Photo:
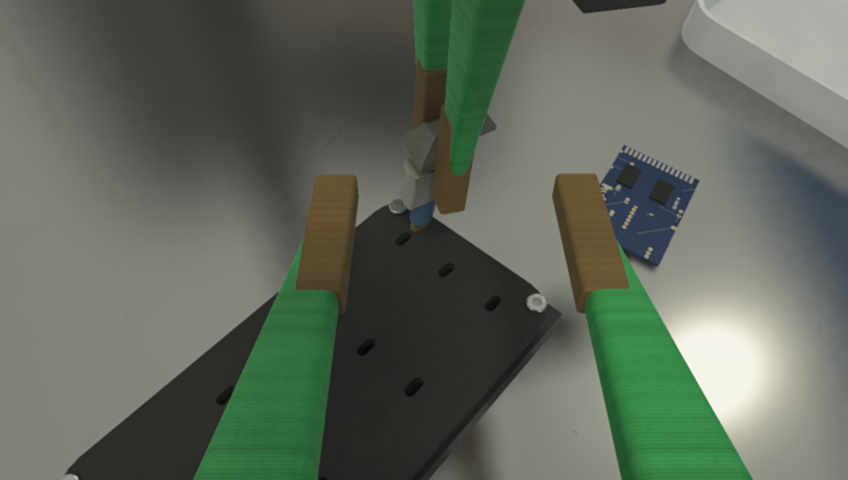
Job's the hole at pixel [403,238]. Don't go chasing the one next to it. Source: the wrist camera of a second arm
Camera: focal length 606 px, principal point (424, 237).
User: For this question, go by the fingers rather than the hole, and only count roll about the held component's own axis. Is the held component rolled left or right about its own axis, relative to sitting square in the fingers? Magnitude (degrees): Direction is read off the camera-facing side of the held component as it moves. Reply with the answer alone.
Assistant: right, 15°
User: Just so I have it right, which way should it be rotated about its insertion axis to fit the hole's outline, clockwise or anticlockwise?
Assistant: Anticlockwise
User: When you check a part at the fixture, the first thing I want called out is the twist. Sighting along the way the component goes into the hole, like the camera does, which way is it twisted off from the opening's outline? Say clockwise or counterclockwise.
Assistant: clockwise
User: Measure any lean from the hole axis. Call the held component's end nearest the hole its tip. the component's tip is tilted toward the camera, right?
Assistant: no
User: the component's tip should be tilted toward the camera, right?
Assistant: yes
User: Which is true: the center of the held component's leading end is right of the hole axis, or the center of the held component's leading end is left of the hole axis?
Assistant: right
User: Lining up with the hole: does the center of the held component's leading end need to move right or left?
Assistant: left
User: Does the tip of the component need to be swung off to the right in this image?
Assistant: Yes.
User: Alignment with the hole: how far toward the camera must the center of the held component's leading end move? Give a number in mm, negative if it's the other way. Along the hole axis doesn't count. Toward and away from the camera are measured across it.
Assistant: 4.3
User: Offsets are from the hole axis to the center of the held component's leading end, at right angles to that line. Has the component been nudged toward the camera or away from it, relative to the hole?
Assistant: Away from it
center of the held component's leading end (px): (418, 226)
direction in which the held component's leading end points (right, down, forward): [-0.13, 0.49, 0.86]
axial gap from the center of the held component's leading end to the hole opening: 1.3 mm
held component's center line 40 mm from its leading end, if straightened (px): (417, 143)
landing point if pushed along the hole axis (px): (418, 228)
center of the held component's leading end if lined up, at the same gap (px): (403, 236)
